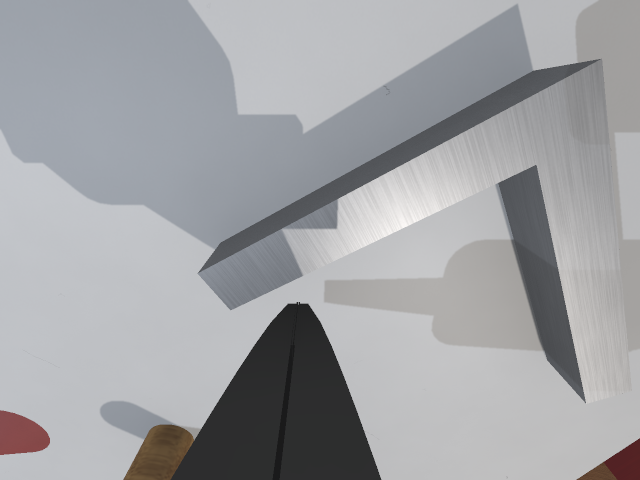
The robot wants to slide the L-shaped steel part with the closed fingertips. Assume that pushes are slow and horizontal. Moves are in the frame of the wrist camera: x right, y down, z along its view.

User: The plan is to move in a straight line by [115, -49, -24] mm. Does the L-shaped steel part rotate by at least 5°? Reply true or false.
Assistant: false

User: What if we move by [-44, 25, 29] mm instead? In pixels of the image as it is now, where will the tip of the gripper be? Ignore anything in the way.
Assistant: [225, 342]
